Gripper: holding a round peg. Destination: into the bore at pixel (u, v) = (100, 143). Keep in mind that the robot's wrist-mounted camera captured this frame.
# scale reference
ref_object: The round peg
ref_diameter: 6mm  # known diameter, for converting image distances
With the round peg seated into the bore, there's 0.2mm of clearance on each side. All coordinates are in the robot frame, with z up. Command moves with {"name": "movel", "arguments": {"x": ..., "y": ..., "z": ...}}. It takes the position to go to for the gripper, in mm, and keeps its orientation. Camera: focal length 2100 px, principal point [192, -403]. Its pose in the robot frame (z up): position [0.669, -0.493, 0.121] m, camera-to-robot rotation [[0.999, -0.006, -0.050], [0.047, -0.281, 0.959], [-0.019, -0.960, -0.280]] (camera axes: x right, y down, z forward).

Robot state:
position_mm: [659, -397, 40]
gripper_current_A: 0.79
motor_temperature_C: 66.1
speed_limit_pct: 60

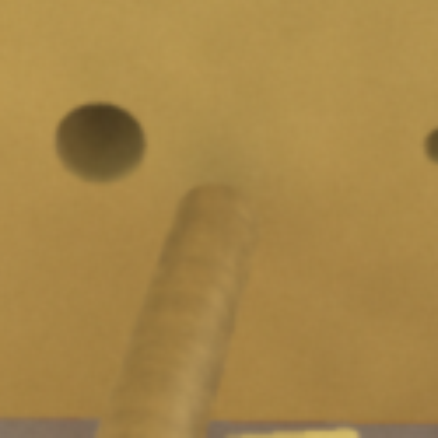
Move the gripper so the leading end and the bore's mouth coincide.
{"name": "movel", "arguments": {"x": 651, "y": -394, "z": 44}}
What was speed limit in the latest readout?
60%
